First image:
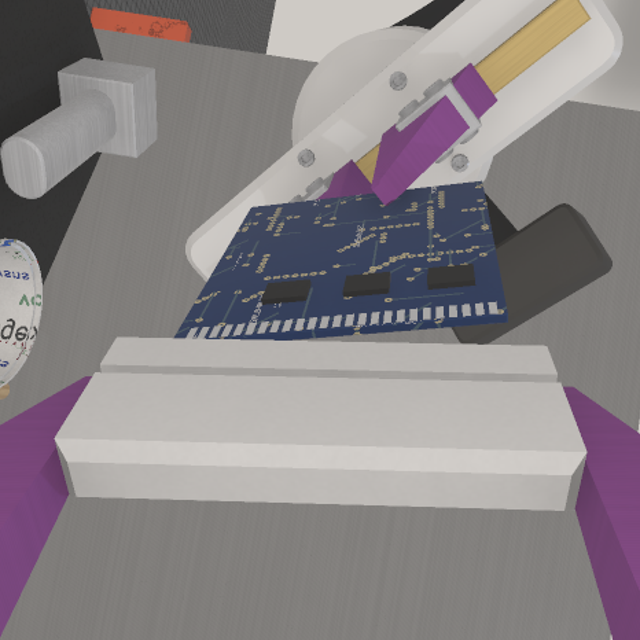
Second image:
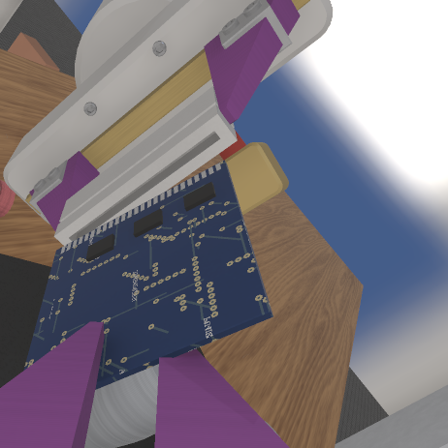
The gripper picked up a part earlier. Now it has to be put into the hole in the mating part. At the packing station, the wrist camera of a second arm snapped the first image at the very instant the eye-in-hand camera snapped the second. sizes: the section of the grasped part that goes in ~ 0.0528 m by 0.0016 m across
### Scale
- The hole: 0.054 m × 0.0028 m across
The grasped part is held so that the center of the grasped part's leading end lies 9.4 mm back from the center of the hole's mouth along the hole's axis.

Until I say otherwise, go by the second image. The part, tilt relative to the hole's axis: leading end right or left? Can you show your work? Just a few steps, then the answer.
Leading end at [136, 209]
50 mm back along its center line: [131, 335]
If it were straight, that would be at [119, 342]
The difference has a component of 10.7 px right
At about 5.23 px/mm, that's 10.7 / 5.23 = 2.0 mm
Its tail end leans asin(2.0 / 50) = 2° that way, so its leading end points left
Answer: Left
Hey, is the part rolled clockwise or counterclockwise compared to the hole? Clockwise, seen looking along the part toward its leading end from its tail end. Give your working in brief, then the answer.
Across its leading end, its midline runs from [59, 250] to [223, 163]
Matched to the hole, that would run from [68, 260] to [215, 151]
So it's rolled about 9° clockwise
Answer: Clockwise
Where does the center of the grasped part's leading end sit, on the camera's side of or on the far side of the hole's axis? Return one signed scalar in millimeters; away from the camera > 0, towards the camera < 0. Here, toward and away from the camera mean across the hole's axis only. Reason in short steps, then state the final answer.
The second image: leading end at [136, 209], hole at [138, 192]
The first image: leading end at [333, 333], hole at [329, 368]
Let g be the gap along the axis, d the offset away from the second image's camera, and s the offset to the right in the second image
s ≈ 0.1 mm
In the second image it looks 4.6 mm out along the axis: 0.48 g + 0.88 d = 4.6
In the first image it looks 0.0 mm across the axis (right is positive): -0.8 d + 0.6 s = 0.0
Solving: g = 9.4 mm, d = 0.1 mm
Answer: 0.1
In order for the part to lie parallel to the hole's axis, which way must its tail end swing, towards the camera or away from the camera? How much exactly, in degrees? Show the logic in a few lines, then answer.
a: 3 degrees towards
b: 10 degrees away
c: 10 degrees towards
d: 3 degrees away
If it were straight, the part would be seen about 31° from end-on
It's seen about 28° from end-on
Its tail end leans 31 - 28 = 3° towards the camera, so its leading end points away from the camera
Answer: d
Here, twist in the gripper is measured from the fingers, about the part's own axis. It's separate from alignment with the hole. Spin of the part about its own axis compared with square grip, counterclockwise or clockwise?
Counterclockwise
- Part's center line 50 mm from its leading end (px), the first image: [360, 212]
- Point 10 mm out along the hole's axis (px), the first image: [334, 332]
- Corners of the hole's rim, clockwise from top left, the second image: [68, 238], [214, 130], [220, 138], [74, 243]
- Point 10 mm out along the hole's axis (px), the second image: [136, 210]
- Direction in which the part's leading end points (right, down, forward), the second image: [0.01, -0.61, 0.79]
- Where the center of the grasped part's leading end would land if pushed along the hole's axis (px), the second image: [138, 192]
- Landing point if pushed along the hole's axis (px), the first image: [329, 367]
